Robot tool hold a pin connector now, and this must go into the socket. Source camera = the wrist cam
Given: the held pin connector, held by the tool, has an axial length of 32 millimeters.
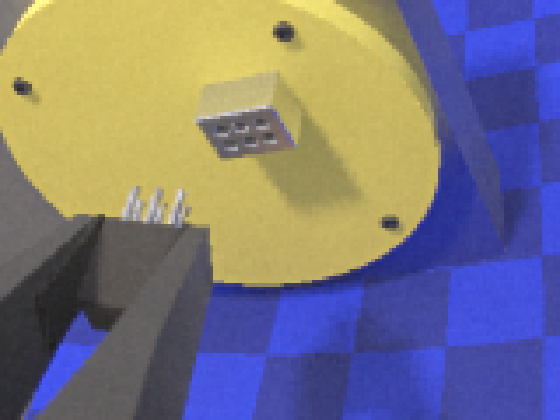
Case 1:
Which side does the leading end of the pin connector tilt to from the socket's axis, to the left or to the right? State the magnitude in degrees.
1 deg right
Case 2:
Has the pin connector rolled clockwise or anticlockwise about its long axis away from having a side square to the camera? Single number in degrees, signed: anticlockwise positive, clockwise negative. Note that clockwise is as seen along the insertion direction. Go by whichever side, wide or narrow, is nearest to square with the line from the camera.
+22
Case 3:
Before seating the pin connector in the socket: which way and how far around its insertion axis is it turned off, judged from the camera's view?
clockwise 18°
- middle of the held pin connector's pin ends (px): (161, 197)
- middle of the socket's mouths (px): (245, 134)
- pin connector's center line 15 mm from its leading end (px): (144, 252)
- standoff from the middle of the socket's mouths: 21 mm
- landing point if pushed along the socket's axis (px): (182, 129)
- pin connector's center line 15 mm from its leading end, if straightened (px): (145, 252)
